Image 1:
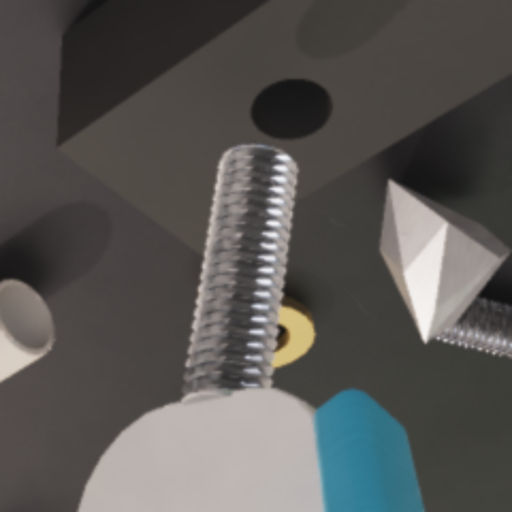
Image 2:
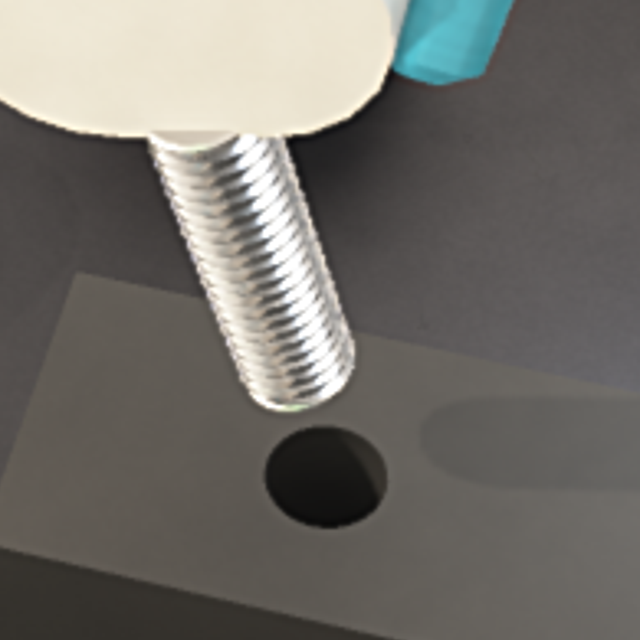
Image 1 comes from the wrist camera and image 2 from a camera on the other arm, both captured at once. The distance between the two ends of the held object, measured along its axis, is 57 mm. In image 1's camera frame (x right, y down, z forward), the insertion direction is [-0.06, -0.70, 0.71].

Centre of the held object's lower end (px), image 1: [259, 163]
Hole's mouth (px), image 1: [291, 109]
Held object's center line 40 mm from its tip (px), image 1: [215, 468]
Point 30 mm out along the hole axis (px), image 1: [320, 284]
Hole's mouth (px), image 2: [326, 476]
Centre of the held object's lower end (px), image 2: [300, 368]
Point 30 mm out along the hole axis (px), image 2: [352, 266]
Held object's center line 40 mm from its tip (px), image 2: [177, 38]
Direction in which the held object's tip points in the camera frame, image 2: [0.29, 0.51, 0.81]
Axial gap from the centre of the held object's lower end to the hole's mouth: 10 mm
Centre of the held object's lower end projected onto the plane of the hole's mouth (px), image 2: [293, 434]
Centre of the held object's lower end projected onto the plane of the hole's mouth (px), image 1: [252, 109]
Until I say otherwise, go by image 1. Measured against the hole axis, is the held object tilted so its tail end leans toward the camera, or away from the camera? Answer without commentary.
Away
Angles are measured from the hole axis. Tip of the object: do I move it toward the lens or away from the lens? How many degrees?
Away from the lens, 10°
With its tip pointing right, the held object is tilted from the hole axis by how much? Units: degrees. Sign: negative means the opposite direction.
13
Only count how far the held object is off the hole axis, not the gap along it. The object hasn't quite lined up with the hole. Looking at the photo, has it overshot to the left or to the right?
It has overshot to the left.
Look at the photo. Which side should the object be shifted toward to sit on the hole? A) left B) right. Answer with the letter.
B
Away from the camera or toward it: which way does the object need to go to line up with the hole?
away
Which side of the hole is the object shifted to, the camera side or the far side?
The camera side, 1 mm.
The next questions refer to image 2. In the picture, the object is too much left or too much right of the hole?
Too much left
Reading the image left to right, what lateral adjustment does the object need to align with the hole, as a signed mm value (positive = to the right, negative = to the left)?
+3 mm
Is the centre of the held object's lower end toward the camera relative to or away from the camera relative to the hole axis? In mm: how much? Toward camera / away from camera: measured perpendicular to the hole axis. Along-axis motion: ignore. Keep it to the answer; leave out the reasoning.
Away, 4 mm
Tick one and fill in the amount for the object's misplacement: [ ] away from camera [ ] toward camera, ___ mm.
Away from camera, 4 mm
